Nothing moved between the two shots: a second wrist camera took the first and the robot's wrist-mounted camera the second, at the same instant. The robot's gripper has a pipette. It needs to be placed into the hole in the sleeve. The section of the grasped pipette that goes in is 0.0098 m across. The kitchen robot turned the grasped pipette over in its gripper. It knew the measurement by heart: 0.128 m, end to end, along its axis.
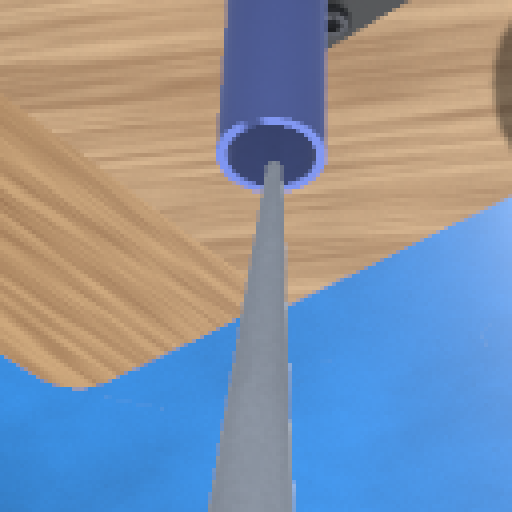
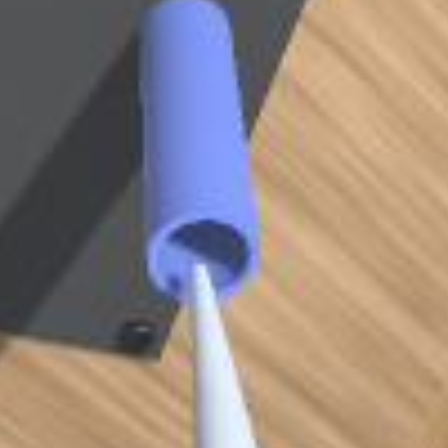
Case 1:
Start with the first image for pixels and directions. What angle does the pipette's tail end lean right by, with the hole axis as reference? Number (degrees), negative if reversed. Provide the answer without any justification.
-2

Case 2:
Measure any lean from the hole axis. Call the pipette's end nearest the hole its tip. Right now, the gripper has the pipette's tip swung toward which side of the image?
Right

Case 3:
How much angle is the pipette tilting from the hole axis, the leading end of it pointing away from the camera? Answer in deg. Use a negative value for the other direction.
-2

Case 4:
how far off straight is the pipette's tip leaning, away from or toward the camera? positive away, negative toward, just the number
-2°
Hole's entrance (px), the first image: [271, 156]
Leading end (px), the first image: [274, 167]
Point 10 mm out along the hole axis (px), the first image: [269, 218]
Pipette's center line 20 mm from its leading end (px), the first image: [265, 304]
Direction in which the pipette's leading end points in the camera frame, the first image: [0.04, -0.73, 0.69]
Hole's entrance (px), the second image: [204, 257]
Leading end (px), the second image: [198, 270]
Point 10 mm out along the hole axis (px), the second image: [208, 310]
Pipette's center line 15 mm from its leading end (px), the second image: [210, 354]
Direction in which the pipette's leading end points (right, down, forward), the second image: [-0.23, -0.47, 0.85]
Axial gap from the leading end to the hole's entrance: 2.4 mm
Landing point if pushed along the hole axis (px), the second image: [197, 258]
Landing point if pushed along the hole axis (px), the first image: [274, 152]
